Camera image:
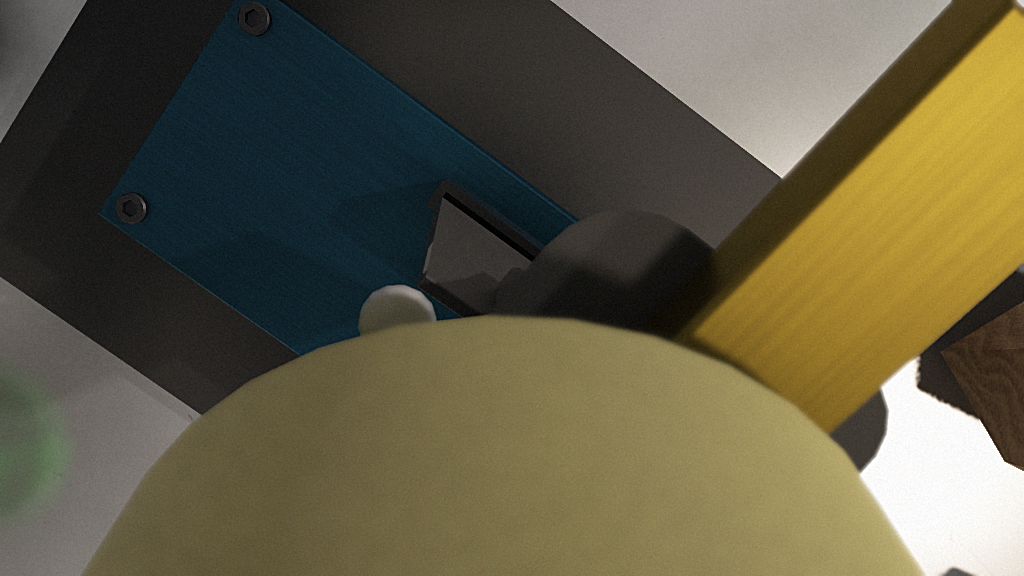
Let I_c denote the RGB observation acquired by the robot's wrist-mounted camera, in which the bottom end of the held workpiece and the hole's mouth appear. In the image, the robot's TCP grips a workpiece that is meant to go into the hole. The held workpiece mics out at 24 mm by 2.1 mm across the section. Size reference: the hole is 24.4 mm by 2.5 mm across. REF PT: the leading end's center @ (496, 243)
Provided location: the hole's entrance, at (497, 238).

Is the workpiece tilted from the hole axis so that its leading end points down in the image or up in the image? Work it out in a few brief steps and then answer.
Leading end at (496, 243)
20 mm back along its center line: (495, 293)
If it were straight, that would be at (492, 259)
The difference has a component of 35.2 px down in the image
At about 6.81 px/mm, that's 35.2 / 6.81 = 5.2 mm
Its back end leans asin(5.2 / 20) = 15° that way, so its leading end points up in the image
So: Up
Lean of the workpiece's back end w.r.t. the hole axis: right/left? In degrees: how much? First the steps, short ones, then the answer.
Leading end at (496, 243)
20 mm back along its center line: (495, 293)
If it were straight, that would be at (492, 259)
The difference has a component of 3.3 px right
At about 6.89 px/mm, that's 3.3 / 6.89 = 0.5 mm
Its back end leans asin(0.5 / 20) = 1° that way, so its leading end points left
So: 1° right
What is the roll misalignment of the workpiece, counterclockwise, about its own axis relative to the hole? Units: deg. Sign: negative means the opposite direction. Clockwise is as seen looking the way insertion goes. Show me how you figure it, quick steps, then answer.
Across its leading end, its midline runs from (438, 201) to (551, 283)
Matched to the hole, that would run from (437, 203) to (553, 281)
So it's rolled about 2° clockwise
So: -2
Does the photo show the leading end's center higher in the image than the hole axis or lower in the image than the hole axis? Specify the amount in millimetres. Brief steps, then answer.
Leading end at (496, 243), hole at (497, 238)
Gap along the axis ≈ 9.2 mm
Pushed straight in, it lands at (498, 237)
Its miss has a component of 0.5 px up in the image
Scale that way ≈ 5.56 px/mm
Offset = 0.5 / 5.56 = 0.1 mm
So: 0.1 mm higher
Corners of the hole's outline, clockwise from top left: (446, 191), (556, 272), (547, 283), (438, 203)
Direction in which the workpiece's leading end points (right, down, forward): [0.00, -0.42, 0.91]
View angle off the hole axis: 6°
